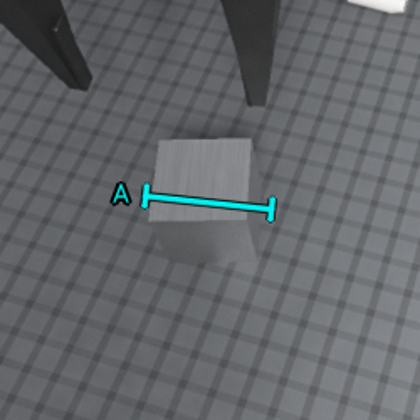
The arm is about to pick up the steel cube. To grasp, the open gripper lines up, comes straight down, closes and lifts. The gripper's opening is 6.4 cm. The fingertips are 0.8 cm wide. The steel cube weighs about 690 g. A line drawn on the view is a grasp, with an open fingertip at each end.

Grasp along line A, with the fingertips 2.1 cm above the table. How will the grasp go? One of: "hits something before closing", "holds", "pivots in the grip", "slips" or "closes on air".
holds
